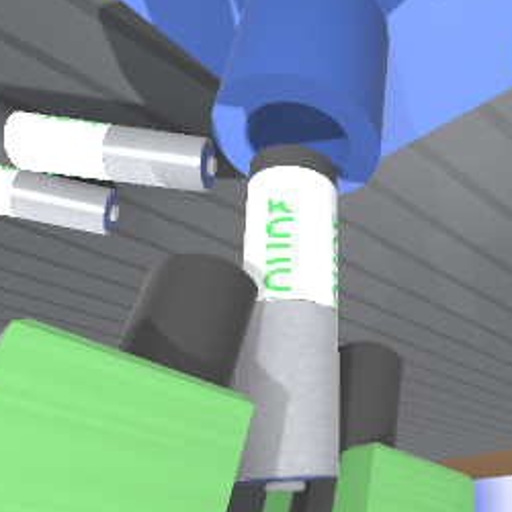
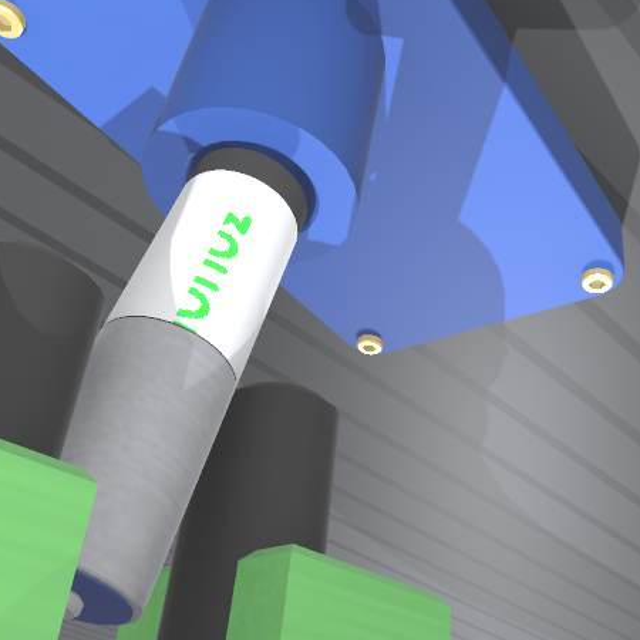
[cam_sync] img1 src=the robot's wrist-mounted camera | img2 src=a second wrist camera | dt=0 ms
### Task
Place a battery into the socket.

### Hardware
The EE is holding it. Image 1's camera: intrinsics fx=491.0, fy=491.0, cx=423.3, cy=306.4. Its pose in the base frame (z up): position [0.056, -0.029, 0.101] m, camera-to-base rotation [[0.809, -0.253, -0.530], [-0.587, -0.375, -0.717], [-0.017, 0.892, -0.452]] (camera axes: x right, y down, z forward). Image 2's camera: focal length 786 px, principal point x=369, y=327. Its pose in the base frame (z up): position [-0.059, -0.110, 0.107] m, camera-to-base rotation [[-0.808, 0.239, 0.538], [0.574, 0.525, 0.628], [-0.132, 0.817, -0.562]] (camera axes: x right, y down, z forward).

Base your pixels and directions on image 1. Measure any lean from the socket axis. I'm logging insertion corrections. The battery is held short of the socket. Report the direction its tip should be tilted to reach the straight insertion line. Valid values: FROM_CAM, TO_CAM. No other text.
FROM_CAM
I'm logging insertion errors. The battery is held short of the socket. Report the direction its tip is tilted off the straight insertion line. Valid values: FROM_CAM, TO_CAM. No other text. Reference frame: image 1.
TO_CAM
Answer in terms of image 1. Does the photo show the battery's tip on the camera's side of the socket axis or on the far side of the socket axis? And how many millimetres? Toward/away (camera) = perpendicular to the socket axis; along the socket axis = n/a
3.2 mm to the far side
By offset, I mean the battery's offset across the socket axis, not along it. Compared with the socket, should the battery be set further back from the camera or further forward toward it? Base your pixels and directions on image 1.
Further forward
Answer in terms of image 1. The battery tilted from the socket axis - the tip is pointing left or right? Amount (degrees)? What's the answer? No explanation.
7 degrees left
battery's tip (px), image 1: x=294, y=170
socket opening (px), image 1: x=298, y=144
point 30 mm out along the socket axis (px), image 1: x=270, y=304
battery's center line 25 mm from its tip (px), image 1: x=290, y=307
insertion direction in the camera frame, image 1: [0.02, -0.89, 0.45]
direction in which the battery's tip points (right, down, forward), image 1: [-0.07, -0.93, 0.36]
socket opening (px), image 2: x=250, y=194
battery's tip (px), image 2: x=250, y=195
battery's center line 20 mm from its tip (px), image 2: x=190, y=316
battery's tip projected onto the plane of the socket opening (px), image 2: x=255, y=178
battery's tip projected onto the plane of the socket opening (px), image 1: x=296, y=157
